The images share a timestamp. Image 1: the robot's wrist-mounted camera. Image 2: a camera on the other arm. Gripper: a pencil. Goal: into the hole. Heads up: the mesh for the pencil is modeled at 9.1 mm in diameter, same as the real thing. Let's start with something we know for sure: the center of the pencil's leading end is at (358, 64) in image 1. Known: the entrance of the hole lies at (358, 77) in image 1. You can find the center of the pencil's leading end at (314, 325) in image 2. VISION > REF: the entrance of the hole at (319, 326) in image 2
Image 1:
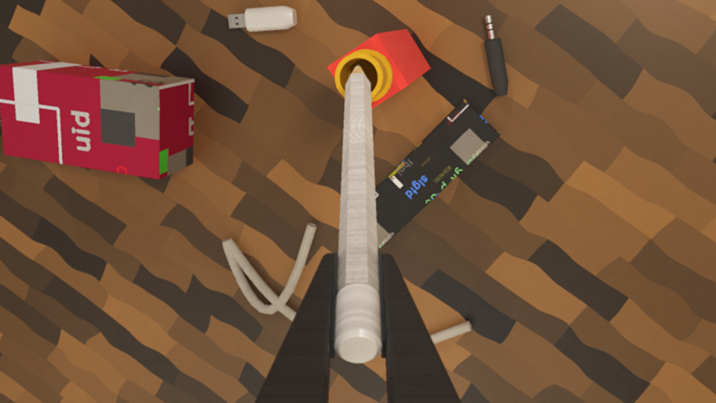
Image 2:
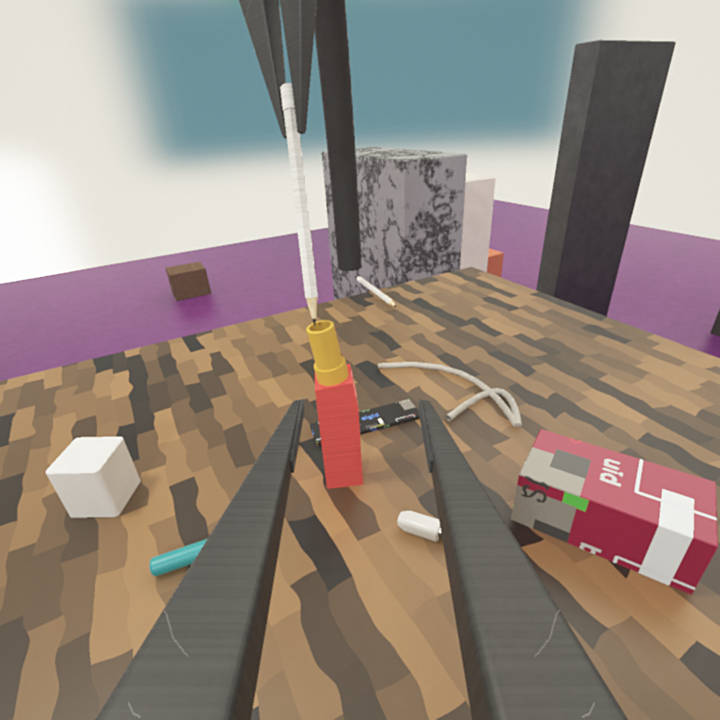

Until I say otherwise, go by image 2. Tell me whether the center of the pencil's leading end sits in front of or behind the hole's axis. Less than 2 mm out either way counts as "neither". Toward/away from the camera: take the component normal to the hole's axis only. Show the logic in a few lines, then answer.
Leading end at (314, 325), hole at (319, 326)
Gap along the axis ≈ 3.4 mm
Pushed straight in, it lands at (316, 329)
Its miss has a component of 2.3 px toward the viewer
Scale that way ≈ 0.6 px/mm
Offset = 2.3 / 0.6 = 3.8 mm
Answer: In front

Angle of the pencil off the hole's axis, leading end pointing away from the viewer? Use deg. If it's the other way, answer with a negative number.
-20

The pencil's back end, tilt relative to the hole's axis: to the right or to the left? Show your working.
Leading end at (314, 325)
50 mm back along its center line: (306, 249)
If it were straight, that would be at (295, 253)
The difference has a component of 11.4 px to the right
At about 1.56 px/mm, that's 11.4 / 1.56 = 7.3 mm
Its back end leans asin(7.3 / 50) = 8° that way, so its leading end points to the left
Answer: Right

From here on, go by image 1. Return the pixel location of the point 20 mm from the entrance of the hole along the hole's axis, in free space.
(353, 78)

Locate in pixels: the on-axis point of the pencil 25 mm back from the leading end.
(358, 90)

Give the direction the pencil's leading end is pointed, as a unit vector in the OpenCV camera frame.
[0.00, -0.54, 0.84]

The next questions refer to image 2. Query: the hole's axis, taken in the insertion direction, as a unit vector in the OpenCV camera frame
[0.18, 0.84, 0.50]

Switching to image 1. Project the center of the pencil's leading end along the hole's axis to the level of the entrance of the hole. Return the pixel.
(358, 64)
